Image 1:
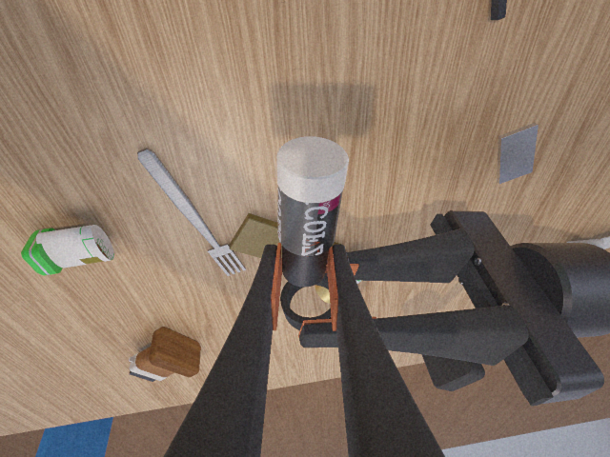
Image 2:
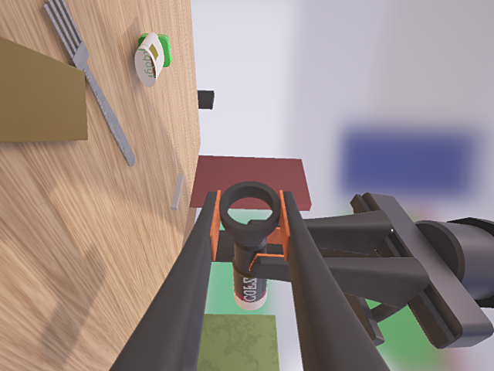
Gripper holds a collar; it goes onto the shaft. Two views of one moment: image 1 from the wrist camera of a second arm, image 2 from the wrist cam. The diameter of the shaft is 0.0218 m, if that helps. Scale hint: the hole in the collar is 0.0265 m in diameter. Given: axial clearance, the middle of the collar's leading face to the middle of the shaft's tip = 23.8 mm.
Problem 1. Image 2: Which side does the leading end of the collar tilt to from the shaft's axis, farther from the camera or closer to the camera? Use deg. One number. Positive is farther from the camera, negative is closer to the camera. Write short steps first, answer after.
Leading end at (249, 215)
10 mm back along its center line: (249, 204)
If it were straight, that would be at (249, 202)
The difference has a component of 2.1 px closer to the camera
At about 1.21 px/mm, that's 2.1 / 1.21 = 1.7 mm
Its back end leans asin(1.7 / 10) = 10° that way, so its leading end points farther from the camera
=> 10

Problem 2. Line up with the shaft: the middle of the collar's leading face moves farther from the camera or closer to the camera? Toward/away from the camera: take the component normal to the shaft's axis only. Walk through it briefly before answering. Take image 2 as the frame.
Image 2: leading end at (249, 215), shaft at (250, 236)
Image 1: leading end at (310, 295), shaft at (303, 271)
Let g be the gap along the axis, d the offset away from image 2's camera, and s the offset to the right in image 2
s ≈ -0.4 mm
In image 2 it looks 11.9 mm out along the axis: 0.66 g + 0.75 d = 11.9
In image 1 it looks 5.0 mm across the axis (right is positive): -0.97 d + 0.23 s = 5.0
Solving: g = 24.0 mm, d = -5.2 mm
=> Farther
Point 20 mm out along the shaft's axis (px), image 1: (301, 293)
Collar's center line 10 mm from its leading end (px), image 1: (312, 304)
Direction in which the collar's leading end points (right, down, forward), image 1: [-0.12, -0.66, -0.74]
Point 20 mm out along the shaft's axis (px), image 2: (250, 213)
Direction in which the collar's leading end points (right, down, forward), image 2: [0.01, 0.66, 0.75]
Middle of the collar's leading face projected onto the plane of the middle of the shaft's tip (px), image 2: (249, 242)
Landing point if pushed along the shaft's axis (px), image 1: (313, 269)

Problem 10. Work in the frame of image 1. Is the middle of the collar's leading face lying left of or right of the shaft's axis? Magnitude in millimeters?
Right, 5.0 mm

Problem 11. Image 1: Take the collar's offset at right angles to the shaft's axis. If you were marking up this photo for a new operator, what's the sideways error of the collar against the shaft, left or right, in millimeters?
Right, 5.0 mm
